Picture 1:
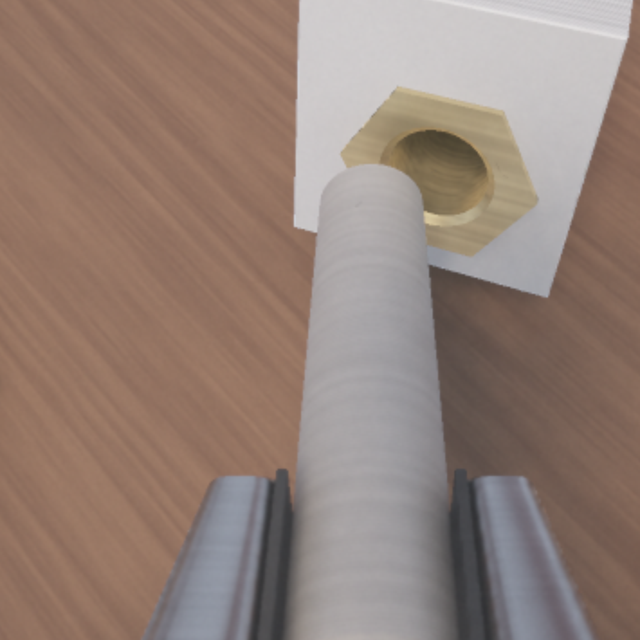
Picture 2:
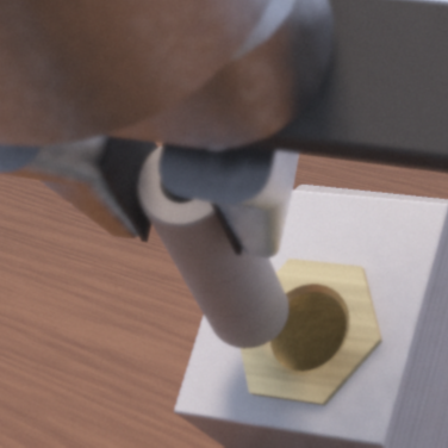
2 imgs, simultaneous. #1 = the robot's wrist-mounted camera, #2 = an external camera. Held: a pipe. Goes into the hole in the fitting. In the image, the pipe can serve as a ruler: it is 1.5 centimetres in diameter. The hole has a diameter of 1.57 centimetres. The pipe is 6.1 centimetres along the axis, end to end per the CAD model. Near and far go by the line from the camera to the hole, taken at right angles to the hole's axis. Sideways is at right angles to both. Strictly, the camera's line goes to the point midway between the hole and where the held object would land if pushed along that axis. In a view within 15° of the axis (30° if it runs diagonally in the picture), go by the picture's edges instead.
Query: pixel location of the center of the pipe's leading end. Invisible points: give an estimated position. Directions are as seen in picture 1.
(371, 206)
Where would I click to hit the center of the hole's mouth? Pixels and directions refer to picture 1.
(435, 178)
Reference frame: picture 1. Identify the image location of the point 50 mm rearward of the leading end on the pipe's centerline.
(371, 543)
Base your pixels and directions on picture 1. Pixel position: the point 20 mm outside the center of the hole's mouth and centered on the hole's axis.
(398, 262)
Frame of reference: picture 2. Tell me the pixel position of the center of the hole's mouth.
(305, 329)
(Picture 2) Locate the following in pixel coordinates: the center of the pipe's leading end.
(247, 309)
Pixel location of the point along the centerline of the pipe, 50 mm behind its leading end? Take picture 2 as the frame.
(196, 208)
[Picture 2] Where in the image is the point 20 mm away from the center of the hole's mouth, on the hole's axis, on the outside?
(256, 288)
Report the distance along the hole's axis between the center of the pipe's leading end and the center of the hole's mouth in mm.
9 mm
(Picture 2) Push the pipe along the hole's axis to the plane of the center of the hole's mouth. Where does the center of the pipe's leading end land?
(271, 328)
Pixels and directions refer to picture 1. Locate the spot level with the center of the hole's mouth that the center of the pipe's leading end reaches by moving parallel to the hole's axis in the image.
(390, 170)
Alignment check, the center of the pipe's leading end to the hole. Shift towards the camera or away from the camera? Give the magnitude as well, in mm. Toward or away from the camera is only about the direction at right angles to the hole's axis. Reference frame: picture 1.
towards, 3 mm
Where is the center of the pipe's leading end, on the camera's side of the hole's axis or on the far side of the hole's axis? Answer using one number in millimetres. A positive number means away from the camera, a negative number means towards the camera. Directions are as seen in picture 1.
3
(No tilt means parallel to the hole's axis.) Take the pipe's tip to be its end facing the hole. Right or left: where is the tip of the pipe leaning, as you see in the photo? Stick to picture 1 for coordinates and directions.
left
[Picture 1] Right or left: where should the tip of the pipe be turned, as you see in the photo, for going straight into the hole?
right
